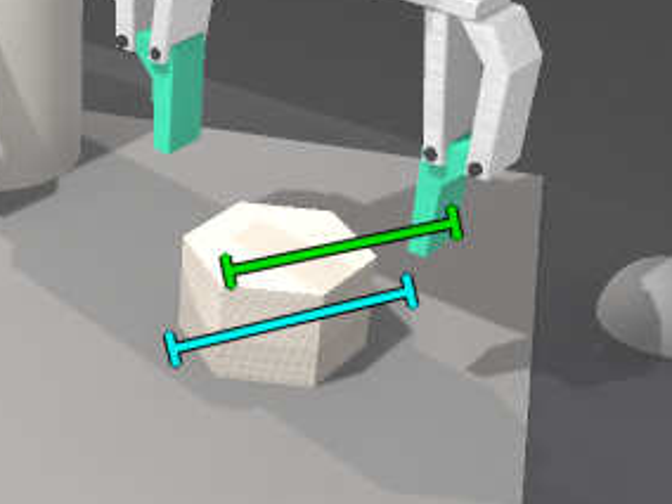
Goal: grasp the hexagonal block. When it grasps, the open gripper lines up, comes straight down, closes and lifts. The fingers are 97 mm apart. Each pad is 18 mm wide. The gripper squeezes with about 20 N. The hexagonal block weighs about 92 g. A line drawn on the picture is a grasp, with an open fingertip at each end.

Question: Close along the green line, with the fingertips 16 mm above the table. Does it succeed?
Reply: No
